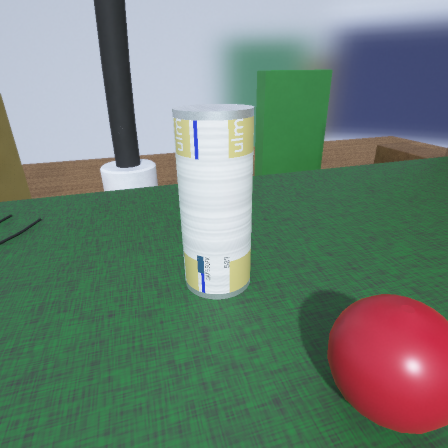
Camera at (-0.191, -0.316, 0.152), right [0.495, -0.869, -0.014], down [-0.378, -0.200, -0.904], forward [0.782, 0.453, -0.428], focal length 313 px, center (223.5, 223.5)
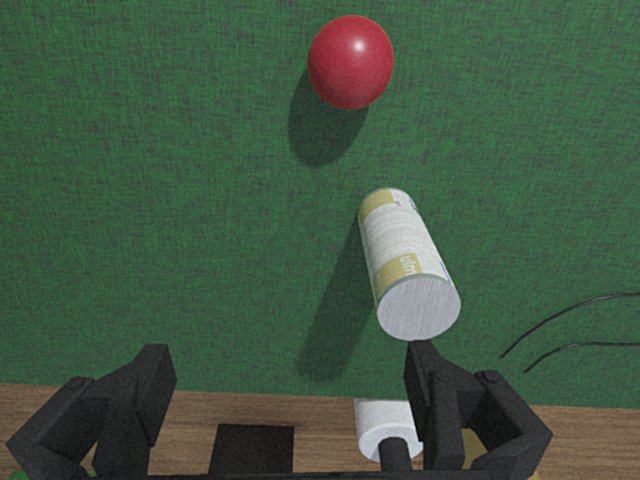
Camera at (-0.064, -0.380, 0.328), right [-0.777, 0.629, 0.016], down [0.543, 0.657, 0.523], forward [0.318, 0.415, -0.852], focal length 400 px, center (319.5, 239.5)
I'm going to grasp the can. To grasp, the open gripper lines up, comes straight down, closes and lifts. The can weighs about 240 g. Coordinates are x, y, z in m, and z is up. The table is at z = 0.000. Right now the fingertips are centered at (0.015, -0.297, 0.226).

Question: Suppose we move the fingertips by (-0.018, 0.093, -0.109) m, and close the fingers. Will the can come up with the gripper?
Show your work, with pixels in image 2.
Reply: Open fingertips: (345, 296) and (469, 295)
Their height above the table: 0.117 m
Way in: clear.
The fingers overlap it by 0.017 m from their tips.
Width at the pads: 0.053 m
Once gripped, the pads press on it head-on.
Weight: about 240 g
Center of mass: (399, 253), 0.002 m horizontally from the middle of where it's gripped
The pads can hold that.
Answer: Yes.
